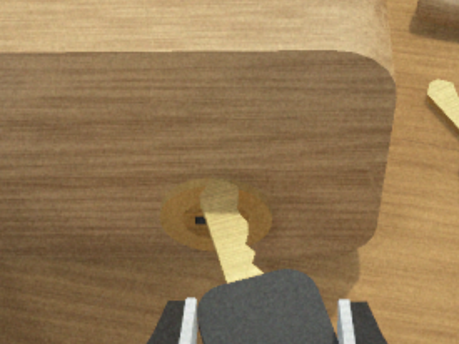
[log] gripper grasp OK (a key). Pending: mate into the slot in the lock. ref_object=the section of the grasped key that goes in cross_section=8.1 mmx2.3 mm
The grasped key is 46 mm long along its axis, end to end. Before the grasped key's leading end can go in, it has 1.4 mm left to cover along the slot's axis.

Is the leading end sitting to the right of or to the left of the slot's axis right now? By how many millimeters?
Left, 0.4 mm
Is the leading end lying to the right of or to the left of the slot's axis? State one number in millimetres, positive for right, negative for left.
-0.4
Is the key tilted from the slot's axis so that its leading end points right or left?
Left
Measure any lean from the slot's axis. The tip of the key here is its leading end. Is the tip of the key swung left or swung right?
It's swung left.
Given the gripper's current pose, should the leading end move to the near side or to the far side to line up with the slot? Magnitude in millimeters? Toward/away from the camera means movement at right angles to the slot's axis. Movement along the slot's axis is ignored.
Far side, 14.6 mm
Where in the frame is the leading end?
(215, 183)
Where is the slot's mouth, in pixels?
(215, 220)
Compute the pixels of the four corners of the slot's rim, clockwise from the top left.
(194, 216), (236, 216), (236, 224), (195, 224)
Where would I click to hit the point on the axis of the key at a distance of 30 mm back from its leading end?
(259, 312)
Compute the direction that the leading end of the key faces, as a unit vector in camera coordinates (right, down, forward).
[-0.28, -0.78, 0.56]
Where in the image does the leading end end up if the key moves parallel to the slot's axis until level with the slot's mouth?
(215, 177)
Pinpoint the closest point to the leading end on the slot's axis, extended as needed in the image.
(215, 225)
